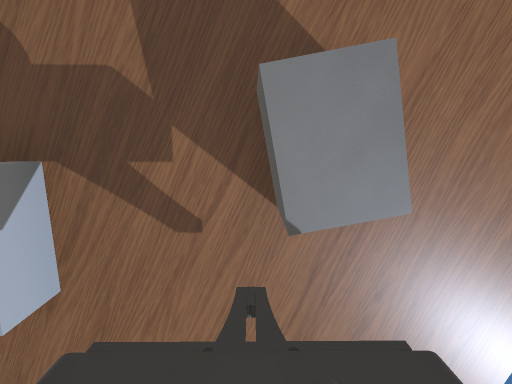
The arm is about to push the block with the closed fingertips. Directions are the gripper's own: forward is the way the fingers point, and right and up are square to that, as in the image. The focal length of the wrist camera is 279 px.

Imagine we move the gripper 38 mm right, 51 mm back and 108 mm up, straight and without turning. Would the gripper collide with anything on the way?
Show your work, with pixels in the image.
Path of the gripper's tip: [251, 292] to [349, 102]
Height above the table: 35 mm to 86 mm
After 51 mm, a finger hits the block at [288, 235].
Answer: Yes.

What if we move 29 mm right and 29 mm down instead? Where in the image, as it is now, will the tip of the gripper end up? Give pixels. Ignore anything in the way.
[295, 333]

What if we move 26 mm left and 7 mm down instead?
[210, 302]

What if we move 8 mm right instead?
[264, 292]

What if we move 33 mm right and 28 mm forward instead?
[296, 272]
